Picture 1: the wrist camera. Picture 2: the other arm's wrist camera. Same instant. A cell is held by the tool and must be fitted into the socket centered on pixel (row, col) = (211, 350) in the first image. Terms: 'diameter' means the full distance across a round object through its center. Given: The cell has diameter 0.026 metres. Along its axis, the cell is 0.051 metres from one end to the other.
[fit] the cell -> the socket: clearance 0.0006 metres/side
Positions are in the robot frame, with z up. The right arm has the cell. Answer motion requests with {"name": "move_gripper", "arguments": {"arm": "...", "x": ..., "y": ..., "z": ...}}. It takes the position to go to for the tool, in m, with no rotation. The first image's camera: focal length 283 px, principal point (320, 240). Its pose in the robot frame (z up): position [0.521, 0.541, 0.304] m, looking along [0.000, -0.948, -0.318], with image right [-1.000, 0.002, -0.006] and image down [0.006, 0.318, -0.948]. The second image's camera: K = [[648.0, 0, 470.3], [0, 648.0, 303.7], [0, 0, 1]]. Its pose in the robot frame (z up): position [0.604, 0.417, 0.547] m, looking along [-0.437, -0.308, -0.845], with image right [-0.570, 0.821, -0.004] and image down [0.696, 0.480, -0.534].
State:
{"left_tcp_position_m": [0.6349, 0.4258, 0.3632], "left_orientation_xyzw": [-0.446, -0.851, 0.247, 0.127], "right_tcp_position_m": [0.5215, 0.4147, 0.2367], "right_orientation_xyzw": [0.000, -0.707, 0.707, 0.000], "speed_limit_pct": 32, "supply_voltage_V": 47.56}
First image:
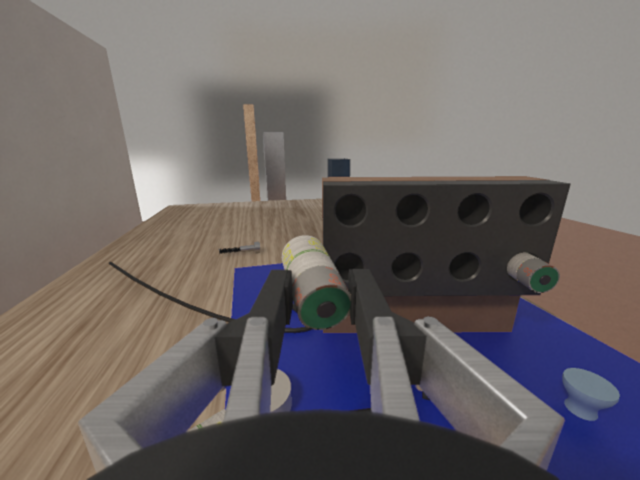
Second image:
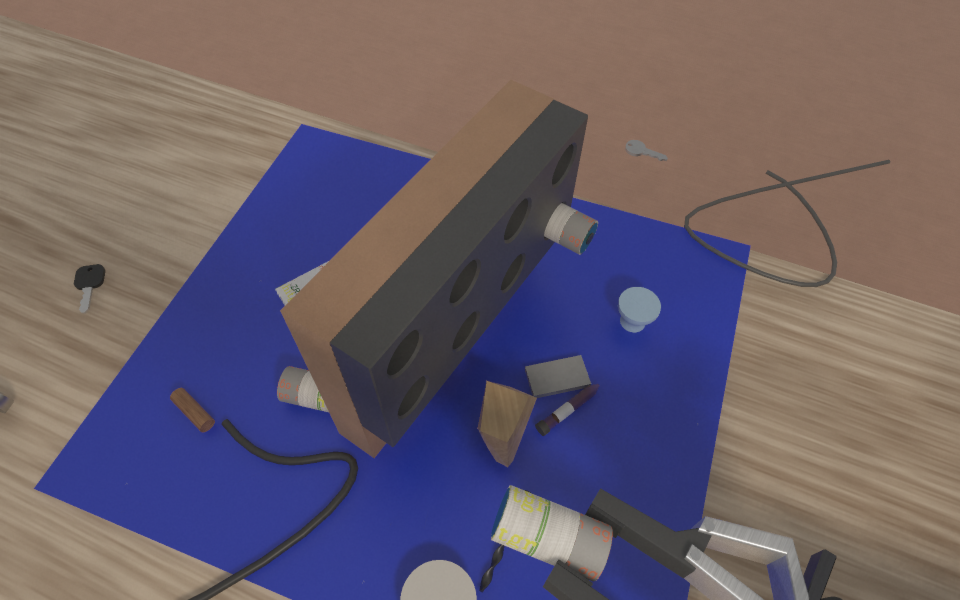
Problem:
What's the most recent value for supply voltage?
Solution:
47.56 V
